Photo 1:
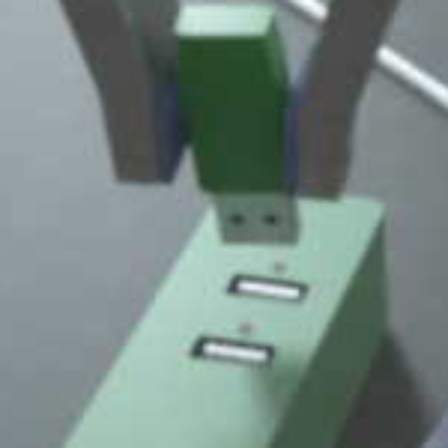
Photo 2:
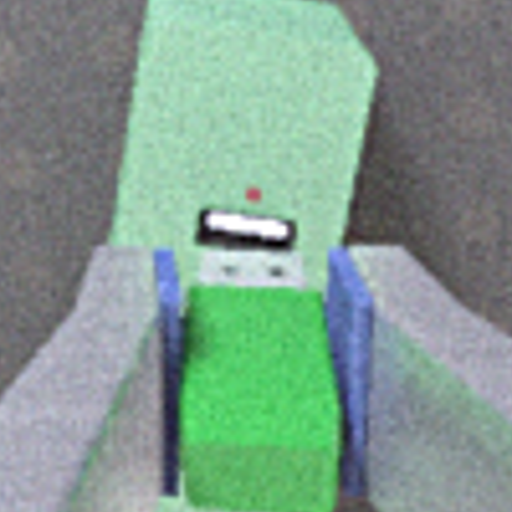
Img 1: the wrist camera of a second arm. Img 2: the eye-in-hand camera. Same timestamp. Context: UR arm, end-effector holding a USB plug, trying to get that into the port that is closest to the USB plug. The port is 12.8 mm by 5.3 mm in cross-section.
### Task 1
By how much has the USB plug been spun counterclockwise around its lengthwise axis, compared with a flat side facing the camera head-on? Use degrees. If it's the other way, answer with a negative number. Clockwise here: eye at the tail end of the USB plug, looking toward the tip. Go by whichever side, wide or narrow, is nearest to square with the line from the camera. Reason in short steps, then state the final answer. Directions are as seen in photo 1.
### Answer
Across its tip, its midline runs from [224, 236] to [299, 237]
Square to the camera, that would run from [223, 244] to [300, 230]
So it's rolled about 17° clockwise
Answer: -17
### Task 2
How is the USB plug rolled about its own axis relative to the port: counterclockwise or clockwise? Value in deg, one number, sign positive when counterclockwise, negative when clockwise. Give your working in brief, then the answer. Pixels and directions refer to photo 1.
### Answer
Across its tip, its midline runs from [224, 236] to [299, 237]
Matched to the port, that would run from [225, 233] to [298, 241]
So it's rolled about 8° counterclockwise
Answer: 8
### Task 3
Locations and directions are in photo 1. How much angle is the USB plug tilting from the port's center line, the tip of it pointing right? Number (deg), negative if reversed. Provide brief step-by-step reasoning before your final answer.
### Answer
Tip at [262, 237]
30 mm back along its center line: [235, 85]
If it were straight, that would be at [248, 80]
The difference has a component of 13.1 px left
At about 6.89 px/mm, that's 13.1 / 6.89 = 1.9 mm
Its tail end leans asin(1.9 / 30) = 4° that way, so its tip points right
Answer: 4
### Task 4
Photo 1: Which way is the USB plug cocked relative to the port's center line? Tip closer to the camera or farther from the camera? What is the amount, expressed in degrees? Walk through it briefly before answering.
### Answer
Tip at [262, 237]
30 mm back along its center line: [235, 85]
If it were straight, that would be at [248, 80]
The difference has a component of 3.7 px closer to the camera
At about 3.75 px/mm, that's 3.7 / 3.75 = 1.0 mm
Its tail end leans asin(1.0 / 30) = 2° that way, so its tip points farther from the camera
Answer: Farther, 2 degrees
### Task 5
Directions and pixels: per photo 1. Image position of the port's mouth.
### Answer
[267, 288]
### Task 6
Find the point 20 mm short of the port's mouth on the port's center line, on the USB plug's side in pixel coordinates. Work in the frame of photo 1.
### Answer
[258, 190]
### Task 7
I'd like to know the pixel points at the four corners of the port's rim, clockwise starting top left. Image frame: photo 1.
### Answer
[234, 272], [310, 284], [300, 305], [222, 293]
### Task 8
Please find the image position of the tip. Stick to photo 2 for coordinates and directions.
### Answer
[251, 267]
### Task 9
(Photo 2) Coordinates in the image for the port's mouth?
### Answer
[245, 233]
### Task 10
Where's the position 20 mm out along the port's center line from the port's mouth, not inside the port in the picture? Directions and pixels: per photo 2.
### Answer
[258, 301]
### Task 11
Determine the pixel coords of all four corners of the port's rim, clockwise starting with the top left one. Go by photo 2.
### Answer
[199, 206], [299, 221], [291, 260], [193, 244]
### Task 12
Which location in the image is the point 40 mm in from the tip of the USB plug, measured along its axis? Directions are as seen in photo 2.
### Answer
[260, 465]
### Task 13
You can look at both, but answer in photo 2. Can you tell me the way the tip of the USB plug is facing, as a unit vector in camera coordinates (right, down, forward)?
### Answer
[0.10, -0.29, 0.95]
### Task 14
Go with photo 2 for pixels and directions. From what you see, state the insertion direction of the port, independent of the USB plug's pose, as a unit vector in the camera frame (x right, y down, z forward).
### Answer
[0.05, -0.25, 0.97]
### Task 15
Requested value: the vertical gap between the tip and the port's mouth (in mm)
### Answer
10.7 mm
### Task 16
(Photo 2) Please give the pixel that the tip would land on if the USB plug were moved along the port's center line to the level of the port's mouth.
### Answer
[245, 233]
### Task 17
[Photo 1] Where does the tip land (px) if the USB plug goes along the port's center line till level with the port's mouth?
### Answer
[266, 288]
